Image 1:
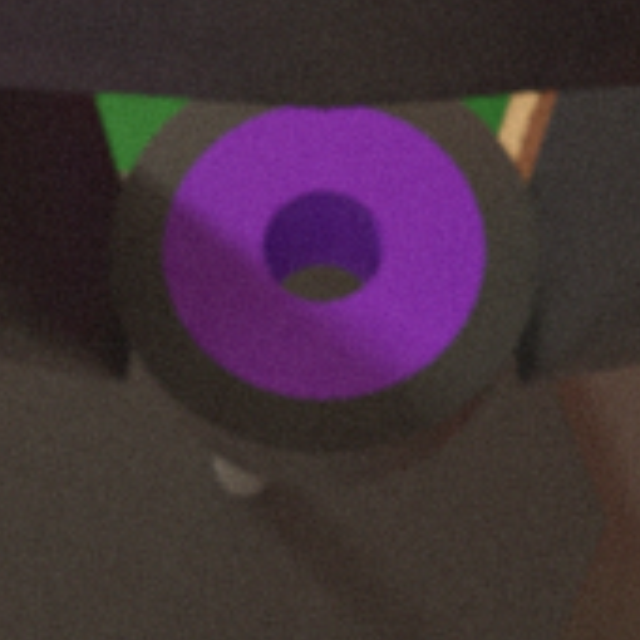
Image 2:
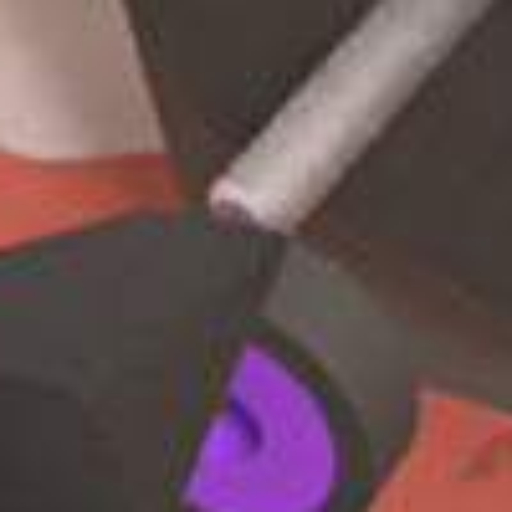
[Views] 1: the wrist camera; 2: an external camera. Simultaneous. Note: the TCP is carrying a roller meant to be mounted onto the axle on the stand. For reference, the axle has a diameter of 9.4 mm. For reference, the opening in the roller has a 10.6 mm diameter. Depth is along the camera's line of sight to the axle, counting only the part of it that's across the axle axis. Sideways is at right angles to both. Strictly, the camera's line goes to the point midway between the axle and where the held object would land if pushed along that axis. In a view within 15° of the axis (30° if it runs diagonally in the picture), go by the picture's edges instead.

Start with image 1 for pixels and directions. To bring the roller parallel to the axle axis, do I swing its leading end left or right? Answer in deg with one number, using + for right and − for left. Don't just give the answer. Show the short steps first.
Leading end at (322, 312)
10 mm back along its center line: (323, 263)
If it were straight, that would be at (332, 279)
The difference has a component of 9.7 px left
At about 11.09 px/mm, that's 9.7 / 11.09 = 0.9 mm
Its tail end leans asin(0.9 / 10) = 5° that way, so its leading end points right
=> -5

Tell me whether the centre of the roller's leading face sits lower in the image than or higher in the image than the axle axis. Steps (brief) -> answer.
Leading end at (322, 312), axle at (244, 413)
Gap along the axis ≈ 10.3 mm
Pushed straight on, it lands at (314, 339)
Its miss has a component of 75.4 px up in the image
Scale that way ≈ 8.75 px/mm
Offset = 75.4 / 8.75 = 8.6 mm
=> higher

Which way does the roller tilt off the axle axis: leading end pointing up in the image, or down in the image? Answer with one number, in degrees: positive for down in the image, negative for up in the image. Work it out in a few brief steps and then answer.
Leading end at (322, 312)
10 mm back along its center line: (323, 263)
If it were straight, that would be at (332, 279)
The difference has a component of 15.7 px up in the image
At about 10.97 px/mm, that's 15.7 / 10.97 = 1.4 mm
Its tail end leans asin(1.4 / 10) = 8° that way, so its leading end points down in the image
=> 8

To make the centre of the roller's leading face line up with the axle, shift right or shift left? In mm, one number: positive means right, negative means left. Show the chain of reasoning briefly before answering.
Leading end at (322, 312), axle at (244, 413)
Gap along the axis ≈ 10.3 mm
Pushed straight on, it lands at (314, 339)
Its miss has a component of 69.2 px right
Scale that way ≈ 8.83 px/mm
Offset = 69.2 / 8.83 = 7.8 mm
=> -7.8
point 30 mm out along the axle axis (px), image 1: (245, 344)
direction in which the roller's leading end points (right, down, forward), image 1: [0.02, 0.19, 0.98]
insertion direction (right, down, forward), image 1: [-0.07, 0.04, 1.00]
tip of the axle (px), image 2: (239, 224)
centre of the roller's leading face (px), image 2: (270, 353)
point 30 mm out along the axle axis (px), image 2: (89, 394)
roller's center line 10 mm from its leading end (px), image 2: (231, 407)
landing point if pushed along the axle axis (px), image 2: (319, 295)
